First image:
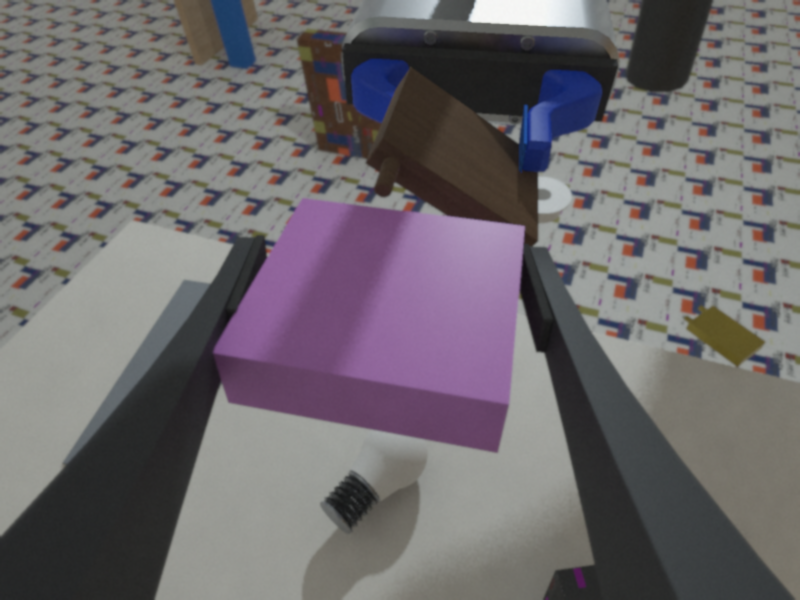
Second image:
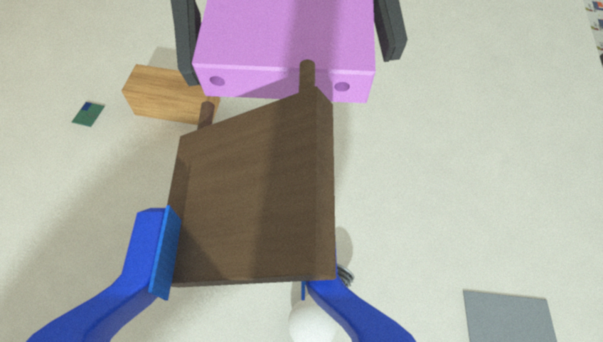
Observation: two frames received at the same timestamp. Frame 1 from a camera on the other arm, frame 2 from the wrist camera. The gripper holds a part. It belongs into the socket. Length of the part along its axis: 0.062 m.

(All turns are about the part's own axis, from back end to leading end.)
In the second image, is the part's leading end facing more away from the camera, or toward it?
Away

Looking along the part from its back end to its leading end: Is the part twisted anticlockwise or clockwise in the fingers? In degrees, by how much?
Anticlockwise, 32°

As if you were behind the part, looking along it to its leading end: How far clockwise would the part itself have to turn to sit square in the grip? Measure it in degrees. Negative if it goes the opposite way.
32
